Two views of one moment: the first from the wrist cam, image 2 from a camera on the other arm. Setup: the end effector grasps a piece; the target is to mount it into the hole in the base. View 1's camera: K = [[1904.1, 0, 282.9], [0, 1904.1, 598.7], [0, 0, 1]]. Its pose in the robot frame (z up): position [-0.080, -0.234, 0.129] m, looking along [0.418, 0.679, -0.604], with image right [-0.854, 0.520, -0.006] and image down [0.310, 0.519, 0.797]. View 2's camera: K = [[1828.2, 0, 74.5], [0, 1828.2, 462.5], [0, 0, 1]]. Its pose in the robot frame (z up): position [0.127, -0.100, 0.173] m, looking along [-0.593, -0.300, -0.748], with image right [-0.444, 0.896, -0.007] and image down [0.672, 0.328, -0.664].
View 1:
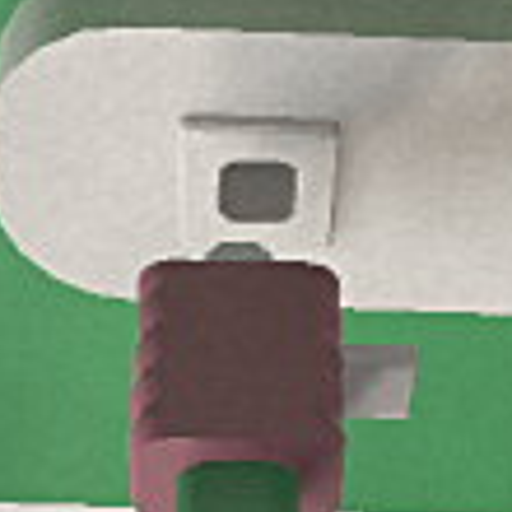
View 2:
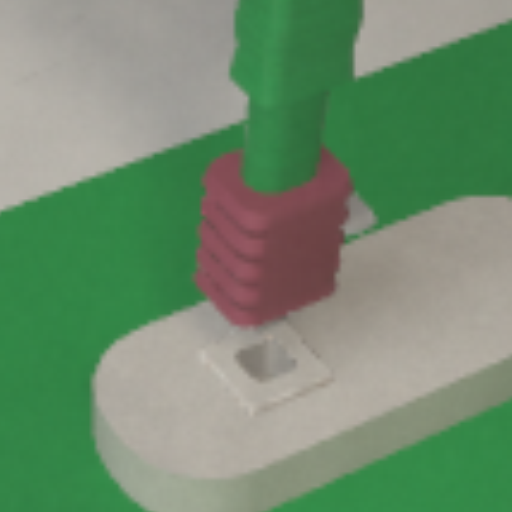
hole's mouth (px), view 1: [258, 192]
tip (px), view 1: [238, 258]
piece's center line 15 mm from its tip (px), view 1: [237, 405]
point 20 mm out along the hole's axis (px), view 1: [254, 378]
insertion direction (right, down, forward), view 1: [0.01, -0.80, 0.60]
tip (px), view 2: [260, 320]
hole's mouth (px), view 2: [265, 359]
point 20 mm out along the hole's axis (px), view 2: [277, 236]
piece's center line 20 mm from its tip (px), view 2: [276, 191]
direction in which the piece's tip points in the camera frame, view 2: [-0.01, 0.66, 0.75]
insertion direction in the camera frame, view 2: [0.01, 0.66, 0.75]
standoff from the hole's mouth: 7 mm
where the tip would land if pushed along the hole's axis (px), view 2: [256, 364]
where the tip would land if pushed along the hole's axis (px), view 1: [240, 192]

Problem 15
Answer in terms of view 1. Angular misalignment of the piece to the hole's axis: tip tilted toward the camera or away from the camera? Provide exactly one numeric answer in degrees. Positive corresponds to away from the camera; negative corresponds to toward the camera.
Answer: -1

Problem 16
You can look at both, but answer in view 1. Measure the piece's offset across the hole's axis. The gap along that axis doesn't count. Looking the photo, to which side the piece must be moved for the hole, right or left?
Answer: Right

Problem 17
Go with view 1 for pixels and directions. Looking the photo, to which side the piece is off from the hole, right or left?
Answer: Left

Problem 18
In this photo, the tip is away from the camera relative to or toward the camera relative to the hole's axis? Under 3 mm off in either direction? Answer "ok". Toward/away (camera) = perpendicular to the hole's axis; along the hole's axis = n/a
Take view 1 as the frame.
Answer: ok

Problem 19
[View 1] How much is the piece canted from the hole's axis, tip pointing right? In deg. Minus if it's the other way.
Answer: -1

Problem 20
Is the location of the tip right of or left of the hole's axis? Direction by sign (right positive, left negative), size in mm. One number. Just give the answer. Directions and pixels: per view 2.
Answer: -1

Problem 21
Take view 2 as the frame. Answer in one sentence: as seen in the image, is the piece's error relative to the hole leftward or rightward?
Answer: Its error is leftward.
